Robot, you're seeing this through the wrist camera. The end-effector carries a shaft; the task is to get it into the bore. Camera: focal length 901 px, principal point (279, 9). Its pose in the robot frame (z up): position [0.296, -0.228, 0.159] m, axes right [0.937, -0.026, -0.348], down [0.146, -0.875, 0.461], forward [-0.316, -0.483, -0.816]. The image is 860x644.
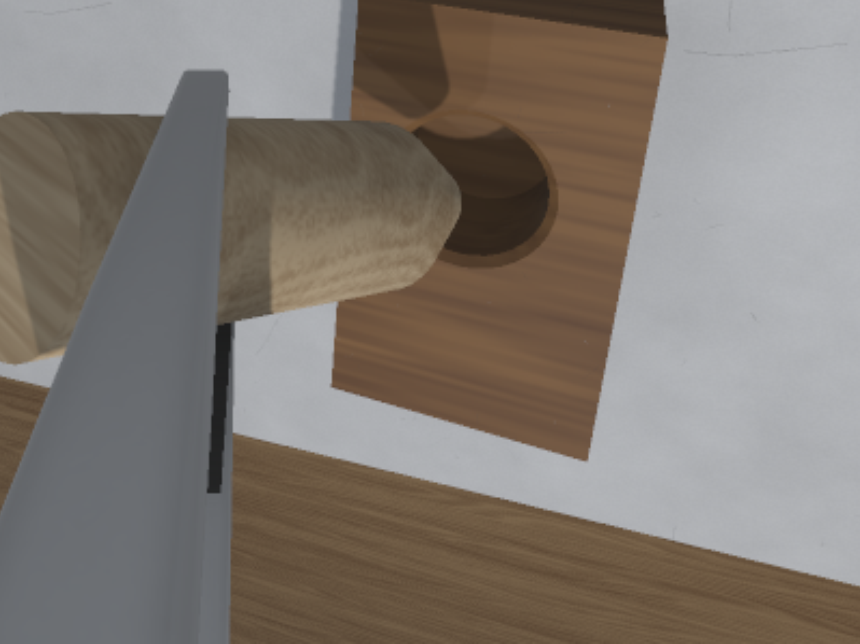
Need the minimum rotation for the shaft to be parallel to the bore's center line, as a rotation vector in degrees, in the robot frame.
[19, 26, -5]
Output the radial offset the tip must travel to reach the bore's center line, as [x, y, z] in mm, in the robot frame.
[4.1, -7.8, 1.5]
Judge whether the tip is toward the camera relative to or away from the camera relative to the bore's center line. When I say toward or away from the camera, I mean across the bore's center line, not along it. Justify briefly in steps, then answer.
Tip at (433, 200), bore at (466, 191)
Gap along the axis ≈ 20.4 mm
Pushed straight in, it lands at (451, 154)
Its miss has a component of 28.2 px toward the camera
Scale that way ≈ 4.07 px/mm
Offset = 28.2 / 4.07 = 6.9 mm
So: Toward
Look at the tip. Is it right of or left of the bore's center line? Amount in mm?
5.6 mm left
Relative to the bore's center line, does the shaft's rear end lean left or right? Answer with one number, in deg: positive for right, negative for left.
-29
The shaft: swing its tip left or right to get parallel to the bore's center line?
Left
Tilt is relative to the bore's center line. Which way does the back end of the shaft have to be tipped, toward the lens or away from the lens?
Away from the lens
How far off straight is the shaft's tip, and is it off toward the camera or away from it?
14°, away from the camera
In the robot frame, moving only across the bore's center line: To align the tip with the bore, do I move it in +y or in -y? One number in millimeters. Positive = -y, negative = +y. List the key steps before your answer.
Move right ≈ 5.6 mm, along [0.98, -0.20, 0.04]
Move away from the camera ≈ 6.9 mm, along [-0.21, -0.96, 0.18]
y: 5.6 × -0.2 + 6.9 × -0.96 = -7.7 mm
So: +7.7
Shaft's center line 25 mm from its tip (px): (352, 206)
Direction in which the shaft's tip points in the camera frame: [0.69, 0.11, 0.72]
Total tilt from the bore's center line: 32 deg
